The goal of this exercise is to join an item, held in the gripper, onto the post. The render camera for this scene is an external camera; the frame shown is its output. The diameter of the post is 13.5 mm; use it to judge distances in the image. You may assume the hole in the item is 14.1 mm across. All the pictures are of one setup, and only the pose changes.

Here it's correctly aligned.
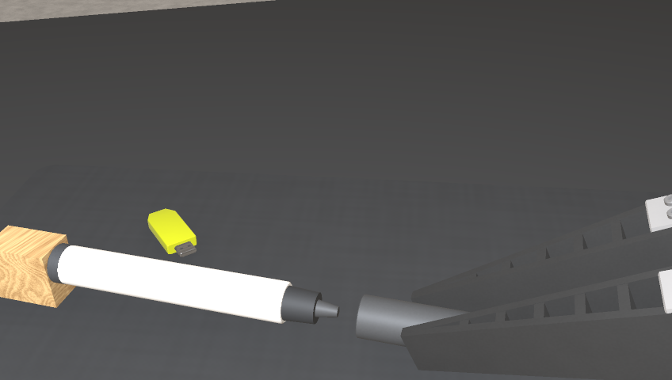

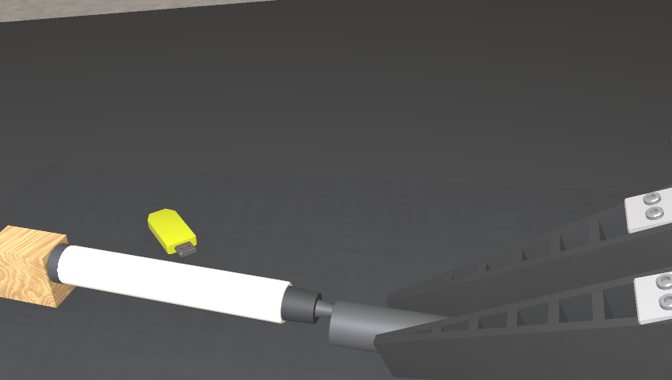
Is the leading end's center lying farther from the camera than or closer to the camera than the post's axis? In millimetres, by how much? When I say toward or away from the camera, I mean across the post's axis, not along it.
Closer, 9 mm

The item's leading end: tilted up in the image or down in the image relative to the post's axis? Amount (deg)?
Down, 1 deg

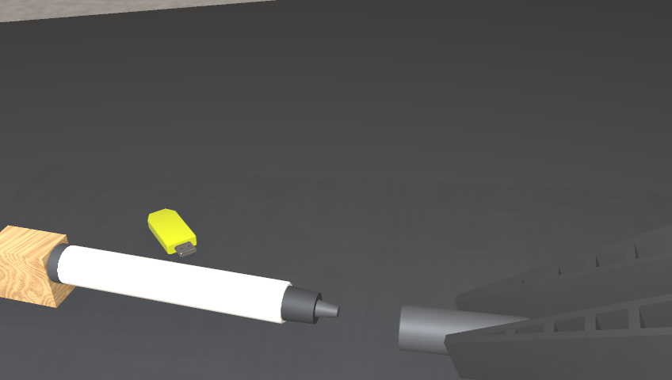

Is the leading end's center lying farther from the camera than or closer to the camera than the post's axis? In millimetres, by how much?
Closer, 2 mm

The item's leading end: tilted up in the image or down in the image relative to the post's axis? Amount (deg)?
Down, 4 deg

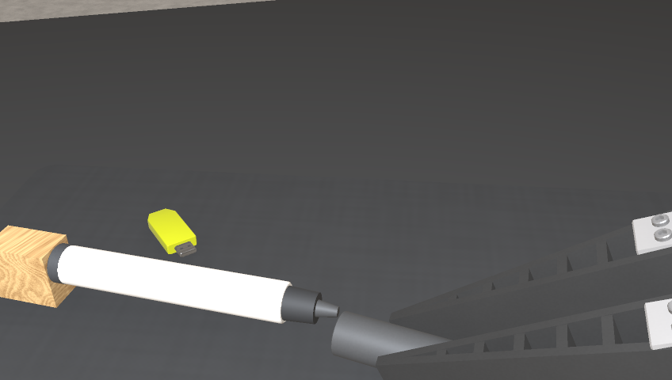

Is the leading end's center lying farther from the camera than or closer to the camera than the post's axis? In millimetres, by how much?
Closer, 8 mm

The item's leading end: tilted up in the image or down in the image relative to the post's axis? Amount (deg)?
Up, 5 deg

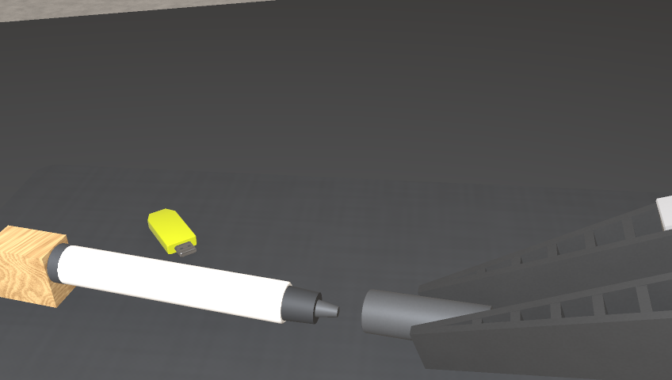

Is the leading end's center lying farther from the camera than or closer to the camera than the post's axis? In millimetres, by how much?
Farther, 1 mm

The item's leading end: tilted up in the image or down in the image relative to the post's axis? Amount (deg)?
Down, 1 deg

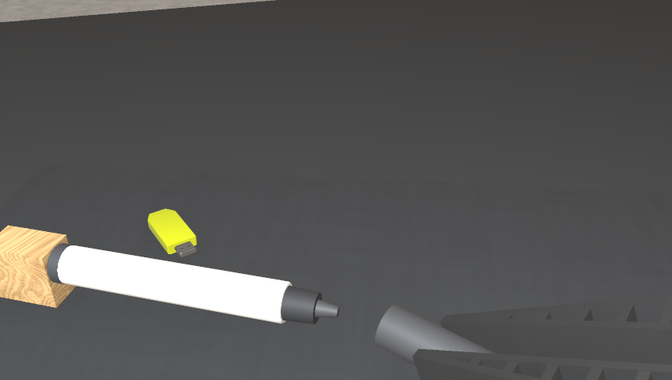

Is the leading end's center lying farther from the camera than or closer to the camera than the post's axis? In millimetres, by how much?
Closer, 3 mm

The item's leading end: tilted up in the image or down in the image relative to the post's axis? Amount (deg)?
Up, 16 deg

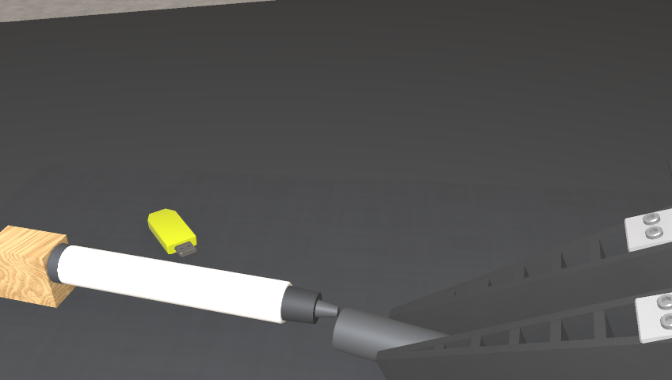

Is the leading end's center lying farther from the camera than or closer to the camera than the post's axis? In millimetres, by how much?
Closer, 1 mm

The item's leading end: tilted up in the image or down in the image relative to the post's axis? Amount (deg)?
Up, 5 deg

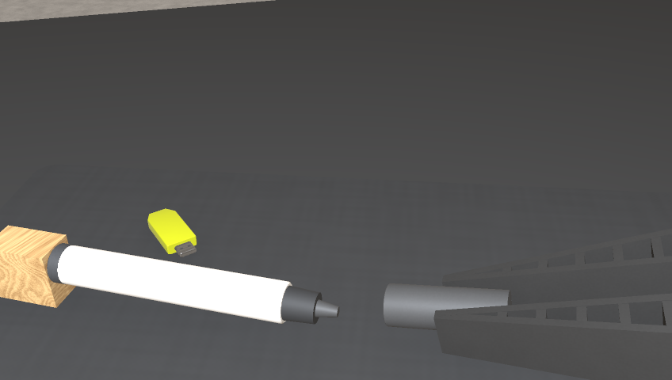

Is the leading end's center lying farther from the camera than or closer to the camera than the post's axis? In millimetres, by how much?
Farther, 8 mm

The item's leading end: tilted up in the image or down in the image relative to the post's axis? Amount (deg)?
Down, 6 deg
